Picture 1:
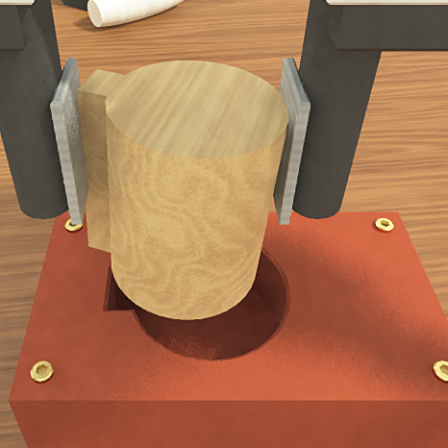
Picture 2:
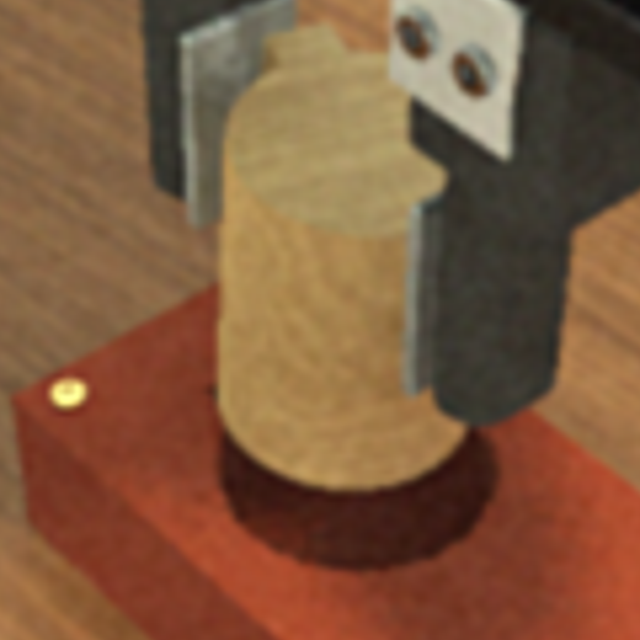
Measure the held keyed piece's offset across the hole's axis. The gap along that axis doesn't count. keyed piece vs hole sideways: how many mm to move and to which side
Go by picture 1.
5.9 mm, right

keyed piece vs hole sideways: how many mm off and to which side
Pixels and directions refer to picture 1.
5.9 mm, left

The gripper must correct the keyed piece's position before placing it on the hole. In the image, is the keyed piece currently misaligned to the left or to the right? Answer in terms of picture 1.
To the left

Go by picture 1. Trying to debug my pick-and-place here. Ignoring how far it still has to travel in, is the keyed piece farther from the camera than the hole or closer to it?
Farther

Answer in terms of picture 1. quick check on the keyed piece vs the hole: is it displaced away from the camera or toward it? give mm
away from the camera, 2.5 mm

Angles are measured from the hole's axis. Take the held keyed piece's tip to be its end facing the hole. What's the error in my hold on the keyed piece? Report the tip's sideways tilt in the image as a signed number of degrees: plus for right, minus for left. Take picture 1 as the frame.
-3.1°

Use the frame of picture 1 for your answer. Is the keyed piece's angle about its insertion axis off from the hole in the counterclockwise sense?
No.
